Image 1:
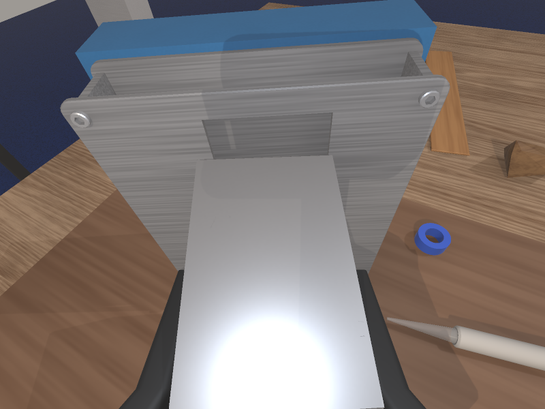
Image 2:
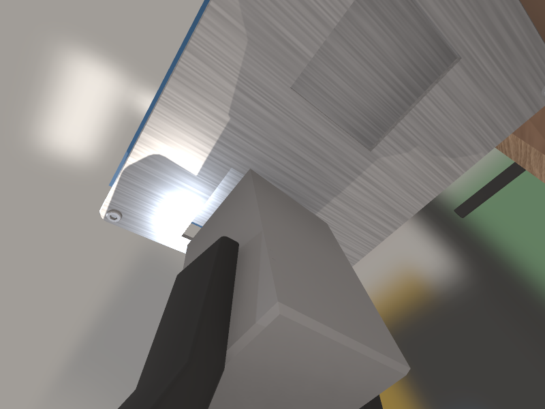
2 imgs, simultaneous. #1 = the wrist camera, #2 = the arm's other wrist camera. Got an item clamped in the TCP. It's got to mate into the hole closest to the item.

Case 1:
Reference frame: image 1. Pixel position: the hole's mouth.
(271, 164)

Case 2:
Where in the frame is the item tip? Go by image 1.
(265, 192)

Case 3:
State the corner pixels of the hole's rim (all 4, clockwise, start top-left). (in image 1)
(201, 120), (333, 112), (323, 197), (226, 201)

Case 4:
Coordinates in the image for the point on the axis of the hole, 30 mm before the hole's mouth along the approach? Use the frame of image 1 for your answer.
(270, 235)

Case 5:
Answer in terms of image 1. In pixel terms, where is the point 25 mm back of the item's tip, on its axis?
(269, 259)

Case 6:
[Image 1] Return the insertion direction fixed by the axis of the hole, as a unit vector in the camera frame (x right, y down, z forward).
[0.00, -0.79, 0.62]

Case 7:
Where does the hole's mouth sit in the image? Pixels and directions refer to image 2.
(245, 224)

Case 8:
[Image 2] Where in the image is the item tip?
(258, 232)

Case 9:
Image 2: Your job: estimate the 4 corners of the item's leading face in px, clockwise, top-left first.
(250, 171), (322, 222), (264, 280), (192, 242)

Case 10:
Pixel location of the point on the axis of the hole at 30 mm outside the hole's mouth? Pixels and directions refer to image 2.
(248, 279)

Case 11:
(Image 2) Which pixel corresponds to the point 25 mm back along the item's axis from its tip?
(266, 274)

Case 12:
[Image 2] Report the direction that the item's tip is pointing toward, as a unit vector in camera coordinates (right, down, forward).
[-0.14, -0.48, 0.87]

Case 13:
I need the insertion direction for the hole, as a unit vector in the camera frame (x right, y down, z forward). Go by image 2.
[-0.11, -0.58, 0.81]

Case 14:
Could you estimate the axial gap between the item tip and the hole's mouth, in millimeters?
8.6

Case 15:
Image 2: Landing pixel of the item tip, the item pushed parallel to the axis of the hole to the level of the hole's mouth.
(257, 219)

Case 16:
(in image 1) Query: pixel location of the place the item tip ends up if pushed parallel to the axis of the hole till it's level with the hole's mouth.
(266, 174)

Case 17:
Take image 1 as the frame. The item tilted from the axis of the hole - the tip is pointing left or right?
left

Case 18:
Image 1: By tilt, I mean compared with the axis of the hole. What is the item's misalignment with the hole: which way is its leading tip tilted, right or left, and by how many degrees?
Left, 3 degrees

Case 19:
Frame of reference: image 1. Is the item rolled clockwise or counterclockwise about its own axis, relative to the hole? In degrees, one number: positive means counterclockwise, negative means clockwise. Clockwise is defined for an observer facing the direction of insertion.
-4

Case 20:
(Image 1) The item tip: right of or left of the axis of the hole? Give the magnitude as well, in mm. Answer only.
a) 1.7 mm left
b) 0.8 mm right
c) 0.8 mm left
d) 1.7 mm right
a

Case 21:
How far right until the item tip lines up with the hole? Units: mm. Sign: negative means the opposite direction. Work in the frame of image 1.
1.7

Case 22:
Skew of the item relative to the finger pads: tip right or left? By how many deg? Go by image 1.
3° left

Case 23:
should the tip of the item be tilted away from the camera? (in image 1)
yes

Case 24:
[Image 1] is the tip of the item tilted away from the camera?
no

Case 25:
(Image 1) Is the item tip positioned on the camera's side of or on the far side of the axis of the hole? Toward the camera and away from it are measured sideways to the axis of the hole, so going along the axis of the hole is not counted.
far side

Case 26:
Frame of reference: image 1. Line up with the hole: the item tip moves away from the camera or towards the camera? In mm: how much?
5.4 mm towards

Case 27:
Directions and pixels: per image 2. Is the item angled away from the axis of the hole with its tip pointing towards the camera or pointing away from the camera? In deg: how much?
7° away

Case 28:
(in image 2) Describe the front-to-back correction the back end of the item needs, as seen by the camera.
Leaning away from the camera
